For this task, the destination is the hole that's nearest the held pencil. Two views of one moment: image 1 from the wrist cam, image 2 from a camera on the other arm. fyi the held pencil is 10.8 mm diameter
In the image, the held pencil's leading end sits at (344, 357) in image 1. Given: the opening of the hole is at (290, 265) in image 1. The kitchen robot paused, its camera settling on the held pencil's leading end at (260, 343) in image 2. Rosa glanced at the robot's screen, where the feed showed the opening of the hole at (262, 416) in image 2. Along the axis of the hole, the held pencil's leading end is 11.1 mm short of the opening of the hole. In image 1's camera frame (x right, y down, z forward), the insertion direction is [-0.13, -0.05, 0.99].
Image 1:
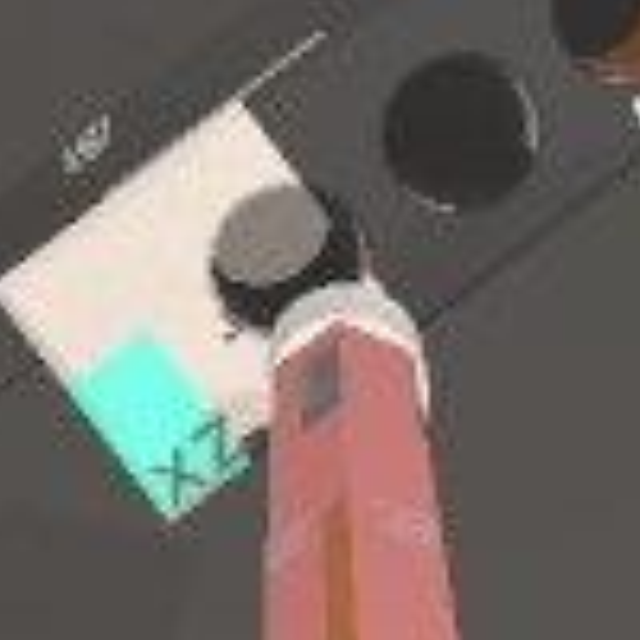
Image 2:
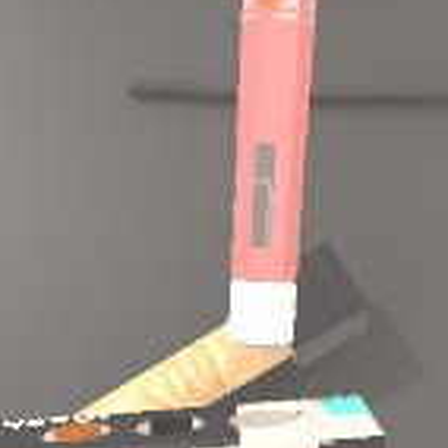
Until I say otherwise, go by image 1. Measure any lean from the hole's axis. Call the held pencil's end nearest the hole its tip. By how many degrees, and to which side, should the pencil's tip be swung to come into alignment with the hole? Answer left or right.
5 degrees, left
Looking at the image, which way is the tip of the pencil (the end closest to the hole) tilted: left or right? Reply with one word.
right
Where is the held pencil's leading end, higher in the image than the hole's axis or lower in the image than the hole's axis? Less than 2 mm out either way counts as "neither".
lower
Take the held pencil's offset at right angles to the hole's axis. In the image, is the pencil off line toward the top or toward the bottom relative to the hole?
Toward the bottom
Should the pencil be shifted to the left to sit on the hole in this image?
Yes
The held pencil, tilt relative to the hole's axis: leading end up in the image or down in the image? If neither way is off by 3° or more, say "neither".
up
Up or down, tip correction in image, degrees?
Down 4°
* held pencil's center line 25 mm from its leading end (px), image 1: (351, 460)
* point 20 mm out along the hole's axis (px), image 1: (319, 313)
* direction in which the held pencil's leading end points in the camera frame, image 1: [-0.04, -0.12, 0.99]
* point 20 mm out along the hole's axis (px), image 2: (255, 296)
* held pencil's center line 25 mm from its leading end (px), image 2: (269, 186)
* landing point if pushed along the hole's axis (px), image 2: (264, 407)
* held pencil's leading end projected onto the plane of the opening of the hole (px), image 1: (327, 328)
